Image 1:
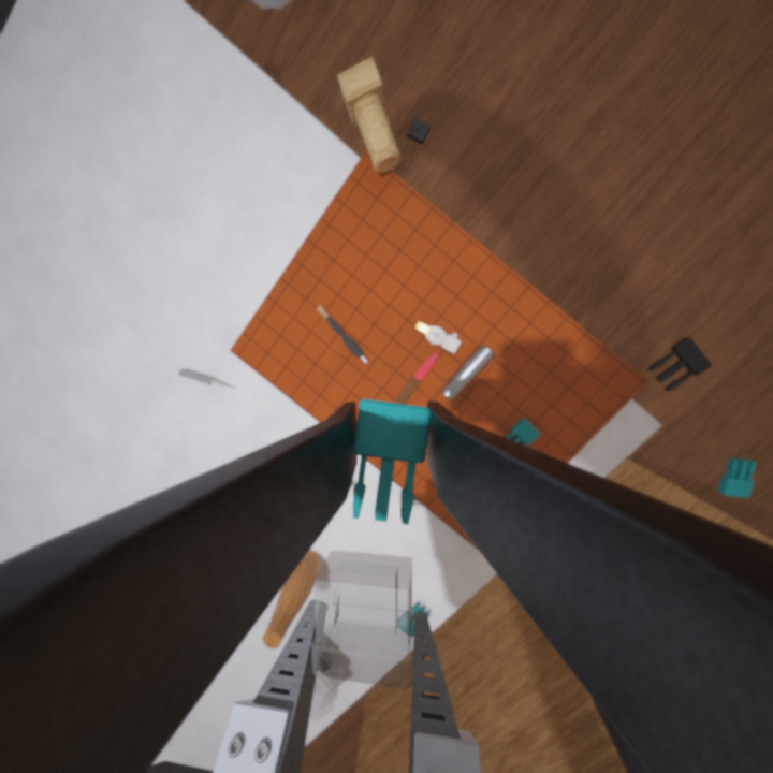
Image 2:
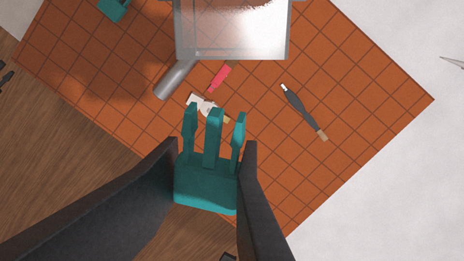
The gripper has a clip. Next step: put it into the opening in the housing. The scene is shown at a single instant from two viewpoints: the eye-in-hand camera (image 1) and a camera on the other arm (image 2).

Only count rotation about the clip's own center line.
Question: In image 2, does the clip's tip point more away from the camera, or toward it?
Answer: toward
